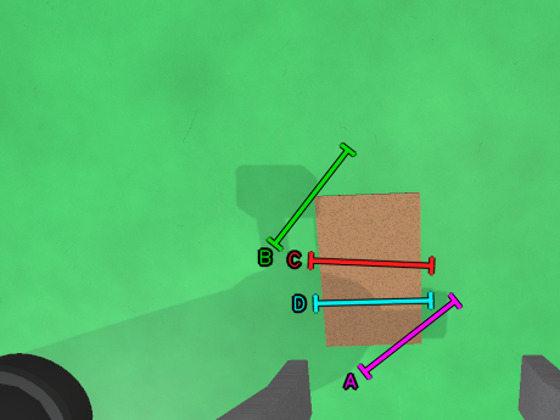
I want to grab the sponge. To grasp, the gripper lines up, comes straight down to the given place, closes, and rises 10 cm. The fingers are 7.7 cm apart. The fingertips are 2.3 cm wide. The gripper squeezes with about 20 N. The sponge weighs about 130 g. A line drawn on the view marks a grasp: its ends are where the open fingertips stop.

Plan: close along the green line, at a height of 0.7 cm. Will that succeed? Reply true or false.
false
